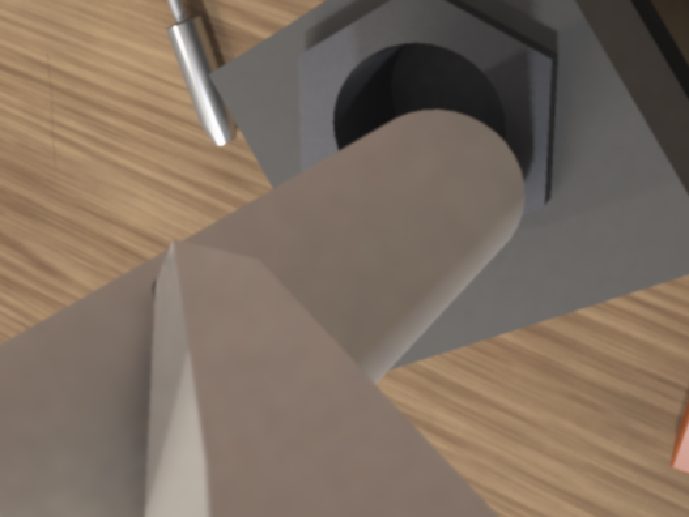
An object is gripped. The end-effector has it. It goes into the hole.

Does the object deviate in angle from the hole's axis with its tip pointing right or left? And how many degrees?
0 degrees
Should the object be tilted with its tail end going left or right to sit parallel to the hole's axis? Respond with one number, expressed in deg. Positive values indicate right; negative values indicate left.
0
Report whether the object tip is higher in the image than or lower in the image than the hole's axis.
lower
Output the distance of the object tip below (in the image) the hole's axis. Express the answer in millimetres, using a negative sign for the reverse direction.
7
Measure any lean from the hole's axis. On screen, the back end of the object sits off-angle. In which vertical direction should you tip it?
Down
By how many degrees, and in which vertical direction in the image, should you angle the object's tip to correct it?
2° up
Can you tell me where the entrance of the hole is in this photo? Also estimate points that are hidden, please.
[415, 127]
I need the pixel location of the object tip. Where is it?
[436, 190]
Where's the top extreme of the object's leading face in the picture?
[449, 111]
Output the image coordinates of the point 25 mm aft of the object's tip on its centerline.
[375, 238]
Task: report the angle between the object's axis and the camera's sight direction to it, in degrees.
23
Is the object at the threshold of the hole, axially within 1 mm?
no
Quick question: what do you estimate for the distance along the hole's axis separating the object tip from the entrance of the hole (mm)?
7
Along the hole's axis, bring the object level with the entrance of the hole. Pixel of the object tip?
[449, 178]
